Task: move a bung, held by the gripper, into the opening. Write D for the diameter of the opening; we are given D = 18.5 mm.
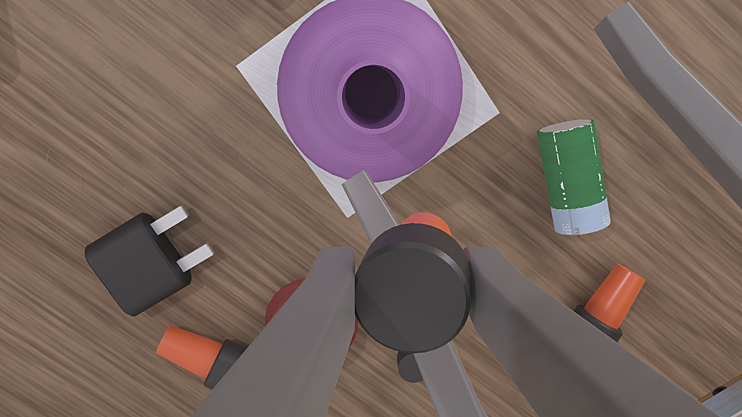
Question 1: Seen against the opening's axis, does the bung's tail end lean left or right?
Left
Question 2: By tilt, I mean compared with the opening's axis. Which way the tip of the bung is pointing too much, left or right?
It points too much to the right.
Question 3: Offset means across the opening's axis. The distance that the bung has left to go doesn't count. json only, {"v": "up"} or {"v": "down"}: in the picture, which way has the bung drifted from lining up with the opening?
{"v": "down"}
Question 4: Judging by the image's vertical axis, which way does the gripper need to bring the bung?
Up
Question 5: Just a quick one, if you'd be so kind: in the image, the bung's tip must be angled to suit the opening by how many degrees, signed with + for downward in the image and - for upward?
+2°
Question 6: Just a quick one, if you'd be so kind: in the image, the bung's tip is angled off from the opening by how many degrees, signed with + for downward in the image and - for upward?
-2°
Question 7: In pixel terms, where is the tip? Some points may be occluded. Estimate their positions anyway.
(424, 238)
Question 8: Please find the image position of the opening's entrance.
(373, 97)
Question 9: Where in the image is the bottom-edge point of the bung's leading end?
(423, 263)
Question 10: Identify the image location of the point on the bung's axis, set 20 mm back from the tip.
(418, 262)
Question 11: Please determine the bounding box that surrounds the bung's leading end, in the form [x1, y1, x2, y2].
[397, 212, 451, 263]
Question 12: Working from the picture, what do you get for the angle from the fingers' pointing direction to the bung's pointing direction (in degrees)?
10
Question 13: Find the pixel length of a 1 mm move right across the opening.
3.4
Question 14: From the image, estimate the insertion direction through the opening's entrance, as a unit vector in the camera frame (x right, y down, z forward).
[-0.02, -0.22, 0.98]
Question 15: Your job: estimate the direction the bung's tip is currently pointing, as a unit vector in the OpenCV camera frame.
[0.15, -0.25, 0.96]
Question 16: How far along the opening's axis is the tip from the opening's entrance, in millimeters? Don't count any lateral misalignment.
Unclear when looking along the axis: probably 13 to 32 mm. A side view would help.
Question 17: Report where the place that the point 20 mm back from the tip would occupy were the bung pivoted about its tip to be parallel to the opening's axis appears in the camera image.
(432, 259)
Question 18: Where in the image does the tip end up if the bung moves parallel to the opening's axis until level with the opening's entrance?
(417, 222)
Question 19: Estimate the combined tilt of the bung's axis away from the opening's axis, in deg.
10
